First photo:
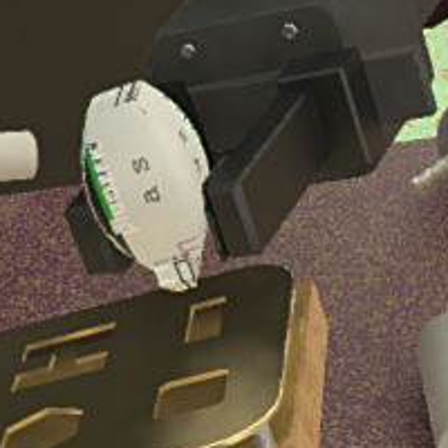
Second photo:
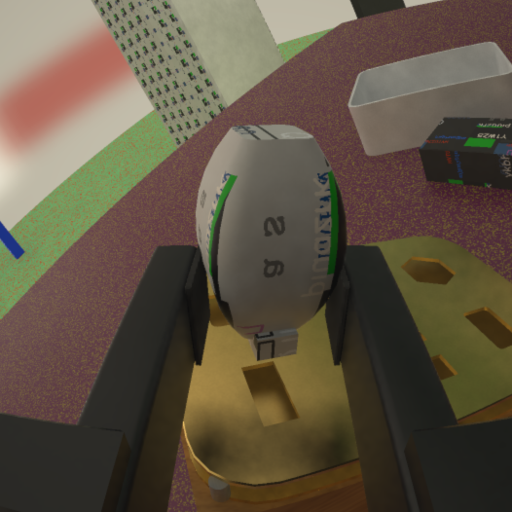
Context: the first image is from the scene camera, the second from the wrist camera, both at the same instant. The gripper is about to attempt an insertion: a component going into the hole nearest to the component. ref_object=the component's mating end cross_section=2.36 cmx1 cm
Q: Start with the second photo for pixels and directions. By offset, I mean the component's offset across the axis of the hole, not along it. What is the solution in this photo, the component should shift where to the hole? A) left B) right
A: B
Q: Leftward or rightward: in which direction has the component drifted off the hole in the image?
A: Leftward
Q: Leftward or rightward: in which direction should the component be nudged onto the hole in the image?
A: Rightward
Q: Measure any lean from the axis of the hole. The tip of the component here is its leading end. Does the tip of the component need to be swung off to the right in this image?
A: Yes.
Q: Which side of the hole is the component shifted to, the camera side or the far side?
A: The far side, 3.9 mm.
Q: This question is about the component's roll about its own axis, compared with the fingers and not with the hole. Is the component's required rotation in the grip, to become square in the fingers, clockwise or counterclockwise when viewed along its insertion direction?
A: Clockwise
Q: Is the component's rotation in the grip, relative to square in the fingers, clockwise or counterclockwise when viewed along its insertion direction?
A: Counterclockwise
